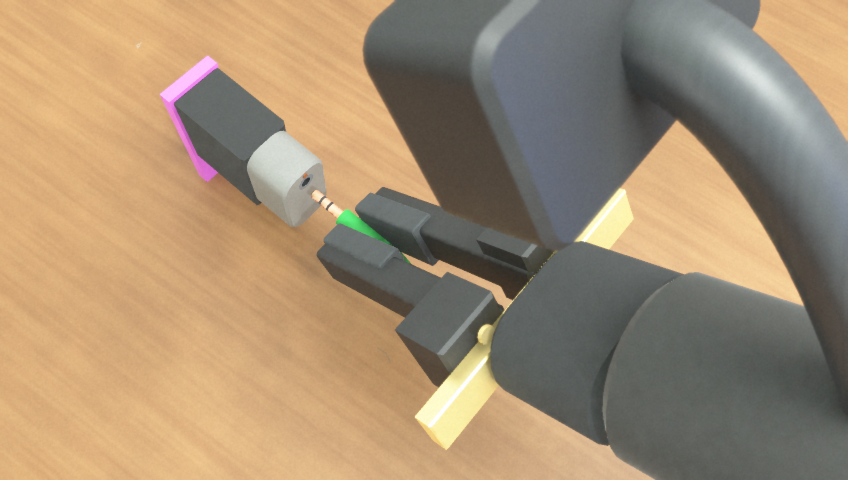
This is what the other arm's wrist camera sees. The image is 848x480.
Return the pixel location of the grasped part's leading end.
[313, 192]

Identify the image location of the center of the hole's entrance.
[306, 181]

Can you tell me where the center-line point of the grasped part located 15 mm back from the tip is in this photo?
[344, 218]

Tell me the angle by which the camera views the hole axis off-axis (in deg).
68°

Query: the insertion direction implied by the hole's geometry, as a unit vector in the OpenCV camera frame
[-0.76, -0.61, 0.22]

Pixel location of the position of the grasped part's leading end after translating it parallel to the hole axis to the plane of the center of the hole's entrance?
[306, 187]

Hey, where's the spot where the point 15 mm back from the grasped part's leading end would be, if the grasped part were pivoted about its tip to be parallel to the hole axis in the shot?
[344, 218]

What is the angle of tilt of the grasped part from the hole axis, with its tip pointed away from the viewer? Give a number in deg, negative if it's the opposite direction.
0

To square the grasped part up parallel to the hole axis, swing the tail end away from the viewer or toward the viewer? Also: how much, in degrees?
0°

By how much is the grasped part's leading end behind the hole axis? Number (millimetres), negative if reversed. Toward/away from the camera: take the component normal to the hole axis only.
4
